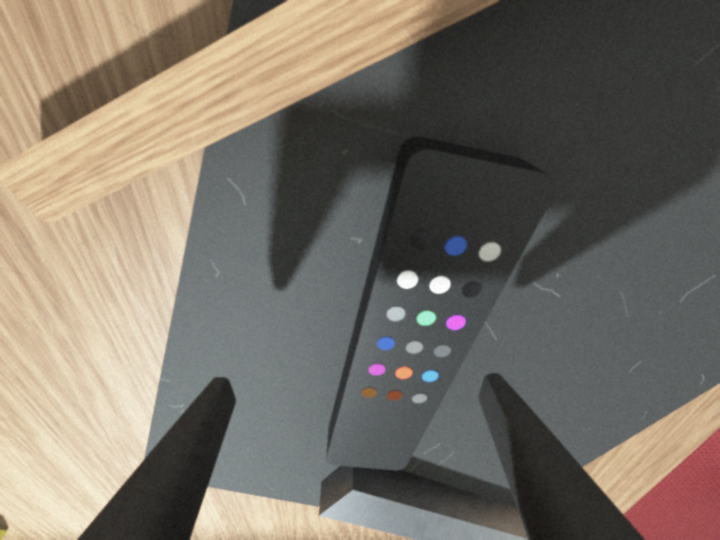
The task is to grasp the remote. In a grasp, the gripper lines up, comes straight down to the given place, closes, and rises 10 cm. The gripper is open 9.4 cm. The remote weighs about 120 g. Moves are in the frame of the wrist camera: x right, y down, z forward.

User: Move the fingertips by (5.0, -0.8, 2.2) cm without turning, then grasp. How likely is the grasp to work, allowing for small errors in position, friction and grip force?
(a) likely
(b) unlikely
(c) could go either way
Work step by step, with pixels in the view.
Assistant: Open fingertips: (363, 352) and (573, 349)
Their height above the table: 1.1 cm
Way in: a finger hits the remote at (364, 355).
Answer: b
